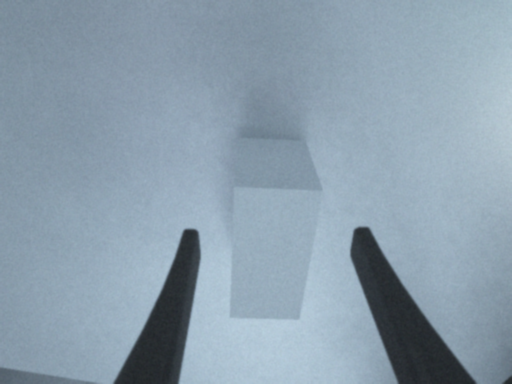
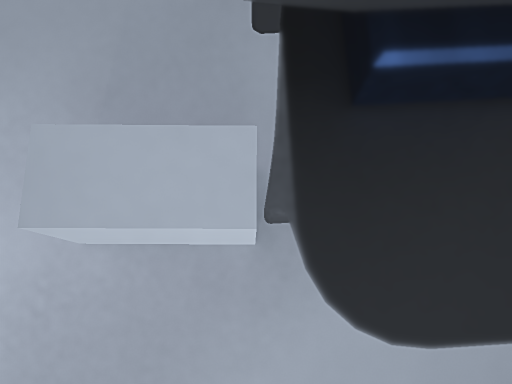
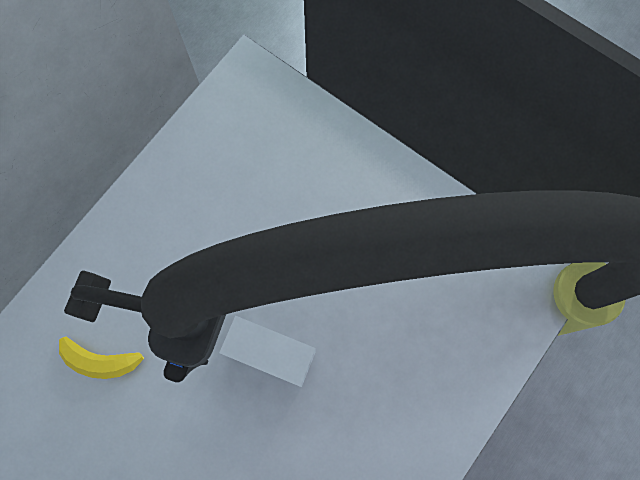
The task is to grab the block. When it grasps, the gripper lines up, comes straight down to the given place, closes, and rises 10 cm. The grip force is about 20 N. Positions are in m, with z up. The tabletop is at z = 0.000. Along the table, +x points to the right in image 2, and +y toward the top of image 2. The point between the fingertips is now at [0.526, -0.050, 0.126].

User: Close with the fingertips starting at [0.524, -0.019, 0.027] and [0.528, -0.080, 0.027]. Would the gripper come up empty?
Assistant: Yes.
